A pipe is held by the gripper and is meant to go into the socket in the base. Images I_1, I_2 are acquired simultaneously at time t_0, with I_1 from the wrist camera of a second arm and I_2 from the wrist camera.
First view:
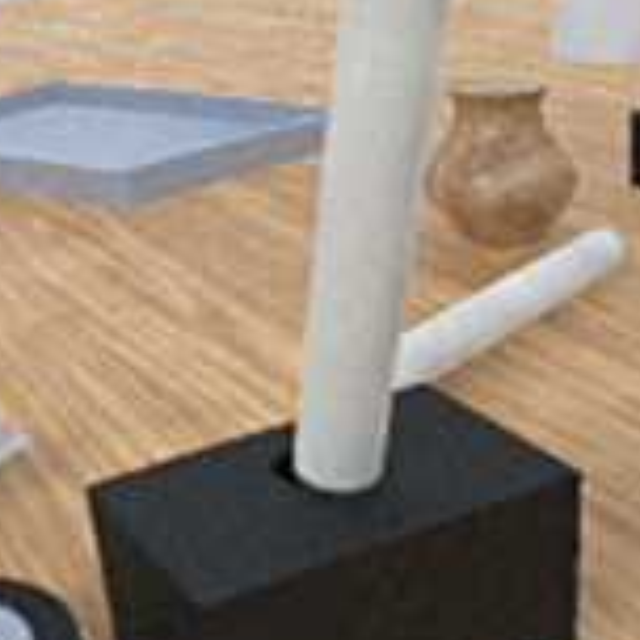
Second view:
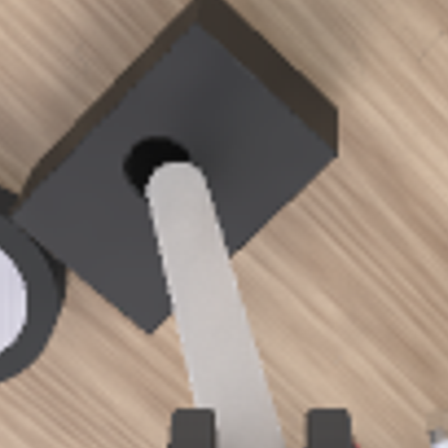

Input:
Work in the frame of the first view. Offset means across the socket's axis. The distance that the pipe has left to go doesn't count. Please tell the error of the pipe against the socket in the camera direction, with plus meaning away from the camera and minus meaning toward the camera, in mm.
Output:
-4.0 mm
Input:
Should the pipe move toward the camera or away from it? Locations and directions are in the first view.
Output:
away
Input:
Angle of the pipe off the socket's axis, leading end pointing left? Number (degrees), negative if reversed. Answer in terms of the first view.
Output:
9.6
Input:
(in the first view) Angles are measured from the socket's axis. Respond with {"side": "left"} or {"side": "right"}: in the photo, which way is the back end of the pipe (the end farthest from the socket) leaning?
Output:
{"side": "right"}
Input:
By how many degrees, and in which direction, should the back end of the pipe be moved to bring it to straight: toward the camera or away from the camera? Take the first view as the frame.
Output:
8.6°, away from the camera
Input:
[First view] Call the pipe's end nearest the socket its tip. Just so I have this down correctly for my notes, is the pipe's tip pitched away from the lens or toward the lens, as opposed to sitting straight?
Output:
Away
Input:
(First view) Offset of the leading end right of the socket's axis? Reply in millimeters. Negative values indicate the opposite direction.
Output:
2.0
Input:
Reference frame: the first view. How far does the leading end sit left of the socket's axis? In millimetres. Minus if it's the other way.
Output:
-2.0
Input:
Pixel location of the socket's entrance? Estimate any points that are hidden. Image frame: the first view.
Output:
(320, 460)
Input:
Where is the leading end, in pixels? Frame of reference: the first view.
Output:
(337, 464)
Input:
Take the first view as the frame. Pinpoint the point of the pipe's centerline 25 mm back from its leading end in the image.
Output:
(360, 277)
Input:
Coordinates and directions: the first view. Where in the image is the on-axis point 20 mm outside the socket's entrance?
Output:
(307, 307)
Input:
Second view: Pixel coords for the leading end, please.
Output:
(176, 189)
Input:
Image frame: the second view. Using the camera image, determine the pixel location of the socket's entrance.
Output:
(159, 169)
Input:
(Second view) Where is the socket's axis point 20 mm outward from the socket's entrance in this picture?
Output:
(146, 212)
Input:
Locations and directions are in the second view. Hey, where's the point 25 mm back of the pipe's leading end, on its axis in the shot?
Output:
(194, 256)
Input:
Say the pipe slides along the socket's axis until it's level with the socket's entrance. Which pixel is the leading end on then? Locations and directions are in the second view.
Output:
(177, 186)
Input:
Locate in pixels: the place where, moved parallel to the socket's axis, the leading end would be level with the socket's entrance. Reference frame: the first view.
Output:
(338, 474)
